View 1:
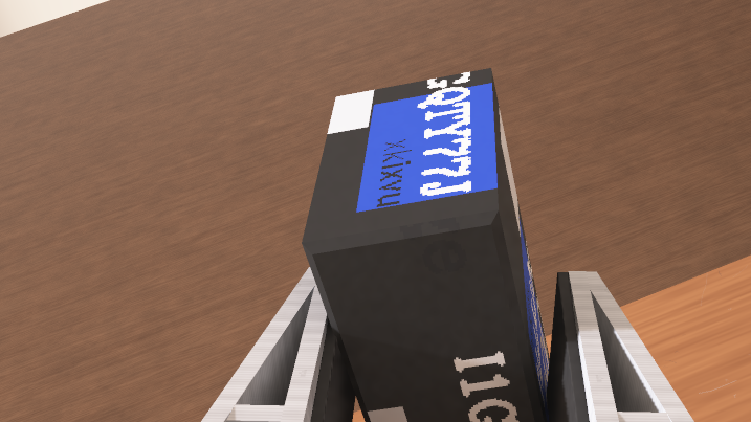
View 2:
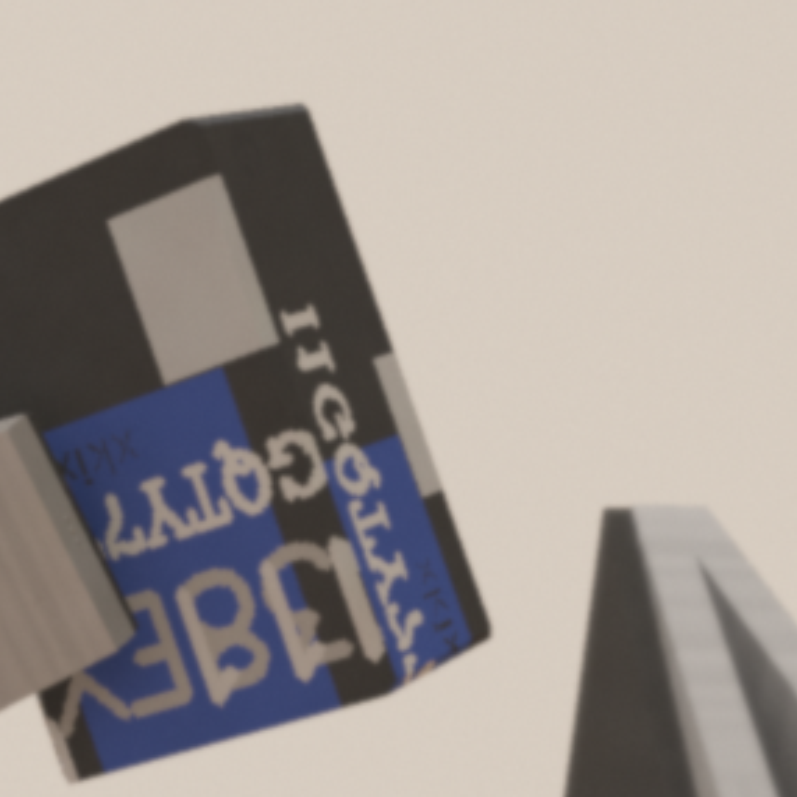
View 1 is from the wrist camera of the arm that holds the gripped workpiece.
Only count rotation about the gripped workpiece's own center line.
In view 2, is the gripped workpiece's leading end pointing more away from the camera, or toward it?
Toward
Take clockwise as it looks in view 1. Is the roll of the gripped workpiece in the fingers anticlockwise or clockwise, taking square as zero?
Anticlockwise
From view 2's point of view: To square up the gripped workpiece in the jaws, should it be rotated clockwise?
No
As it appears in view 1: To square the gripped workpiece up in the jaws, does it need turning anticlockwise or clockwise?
Clockwise
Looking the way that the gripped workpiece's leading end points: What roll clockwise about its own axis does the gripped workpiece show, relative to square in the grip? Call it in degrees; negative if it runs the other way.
-12
